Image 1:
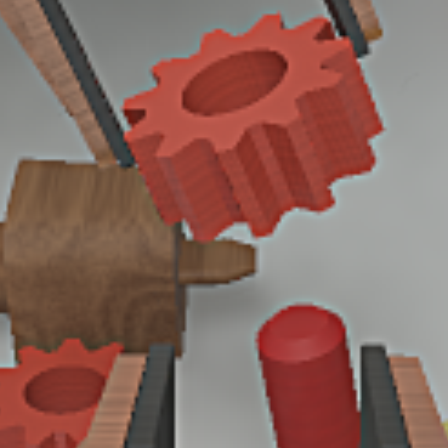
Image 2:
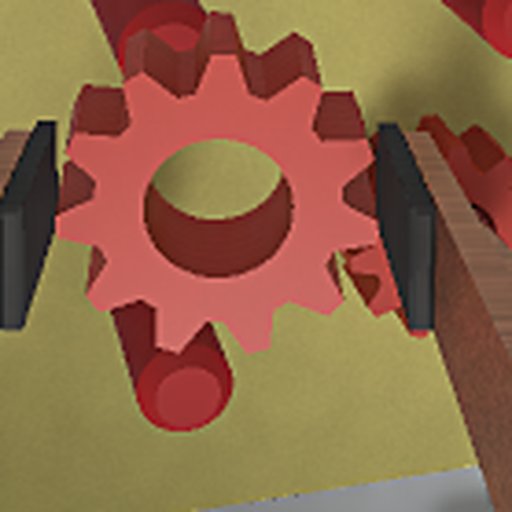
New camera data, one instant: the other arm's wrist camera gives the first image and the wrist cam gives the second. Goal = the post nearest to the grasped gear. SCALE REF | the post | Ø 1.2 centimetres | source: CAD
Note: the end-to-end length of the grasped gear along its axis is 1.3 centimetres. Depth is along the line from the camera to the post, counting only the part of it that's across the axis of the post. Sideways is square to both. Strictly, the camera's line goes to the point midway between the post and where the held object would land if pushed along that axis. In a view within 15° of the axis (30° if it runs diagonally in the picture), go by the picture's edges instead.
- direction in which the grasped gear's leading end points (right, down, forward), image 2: [-0.03, -0.25, 0.97]
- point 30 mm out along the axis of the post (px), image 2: [227, 159]
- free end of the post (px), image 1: [298, 321]
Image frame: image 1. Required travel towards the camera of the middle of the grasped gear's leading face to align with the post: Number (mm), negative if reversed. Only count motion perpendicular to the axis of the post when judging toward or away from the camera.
-1.6
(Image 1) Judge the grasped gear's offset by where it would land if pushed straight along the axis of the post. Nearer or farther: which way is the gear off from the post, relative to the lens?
Nearer
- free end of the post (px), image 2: [172, 57]
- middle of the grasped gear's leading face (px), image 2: [215, 155]
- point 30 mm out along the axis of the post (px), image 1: [261, 127]
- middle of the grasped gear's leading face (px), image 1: [269, 166]
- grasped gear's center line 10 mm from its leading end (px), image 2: [217, 196]
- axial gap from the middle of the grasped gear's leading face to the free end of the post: 25.2 mm
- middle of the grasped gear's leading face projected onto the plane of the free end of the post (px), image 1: [300, 328]
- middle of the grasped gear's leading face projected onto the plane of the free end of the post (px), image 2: [171, 70]
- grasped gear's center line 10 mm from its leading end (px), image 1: [242, 101]
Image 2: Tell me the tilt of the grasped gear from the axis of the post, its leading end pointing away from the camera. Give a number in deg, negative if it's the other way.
5
